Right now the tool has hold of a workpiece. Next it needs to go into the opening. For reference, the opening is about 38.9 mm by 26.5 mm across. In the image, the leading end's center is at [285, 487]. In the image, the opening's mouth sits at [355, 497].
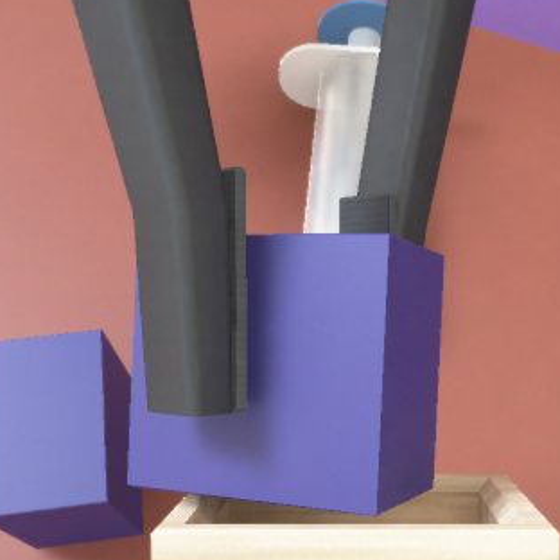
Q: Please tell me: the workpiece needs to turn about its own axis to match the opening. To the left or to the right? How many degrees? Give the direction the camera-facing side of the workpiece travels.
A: 22° right
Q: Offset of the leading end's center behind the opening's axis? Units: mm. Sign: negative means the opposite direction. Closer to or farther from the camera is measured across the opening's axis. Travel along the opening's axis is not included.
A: 1.2
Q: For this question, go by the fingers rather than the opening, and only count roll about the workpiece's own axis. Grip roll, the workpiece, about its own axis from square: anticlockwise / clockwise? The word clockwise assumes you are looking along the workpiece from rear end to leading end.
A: anticlockwise
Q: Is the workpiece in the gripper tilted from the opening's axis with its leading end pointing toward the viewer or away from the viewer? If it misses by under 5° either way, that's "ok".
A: ok
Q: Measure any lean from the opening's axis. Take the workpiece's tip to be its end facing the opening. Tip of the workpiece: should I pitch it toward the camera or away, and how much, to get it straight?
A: Away, 2°
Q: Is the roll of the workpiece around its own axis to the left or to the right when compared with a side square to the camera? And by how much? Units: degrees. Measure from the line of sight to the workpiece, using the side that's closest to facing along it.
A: 26° left
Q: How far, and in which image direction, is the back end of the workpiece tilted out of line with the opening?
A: 3° to the right
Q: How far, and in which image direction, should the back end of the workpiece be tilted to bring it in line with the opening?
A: 3° to the left
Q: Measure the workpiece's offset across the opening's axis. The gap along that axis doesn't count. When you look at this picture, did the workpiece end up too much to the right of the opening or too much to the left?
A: left
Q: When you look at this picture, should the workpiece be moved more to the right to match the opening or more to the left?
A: right
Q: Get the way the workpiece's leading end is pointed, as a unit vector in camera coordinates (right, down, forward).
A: [-0.05, 1.00, 0.02]
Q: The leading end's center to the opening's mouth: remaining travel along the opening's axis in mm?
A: 1.3 mm
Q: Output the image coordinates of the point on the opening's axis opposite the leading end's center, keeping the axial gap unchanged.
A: [355, 488]
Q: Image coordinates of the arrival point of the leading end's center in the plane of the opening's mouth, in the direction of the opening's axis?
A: [285, 496]
